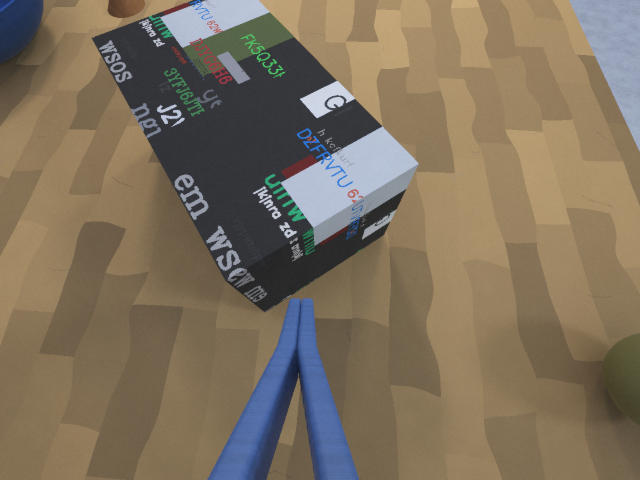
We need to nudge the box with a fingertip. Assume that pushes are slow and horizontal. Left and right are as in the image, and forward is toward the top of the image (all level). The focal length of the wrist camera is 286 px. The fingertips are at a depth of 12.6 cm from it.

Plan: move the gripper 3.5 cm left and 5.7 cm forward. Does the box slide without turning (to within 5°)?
No.

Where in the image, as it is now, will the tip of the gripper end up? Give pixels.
(237, 203)
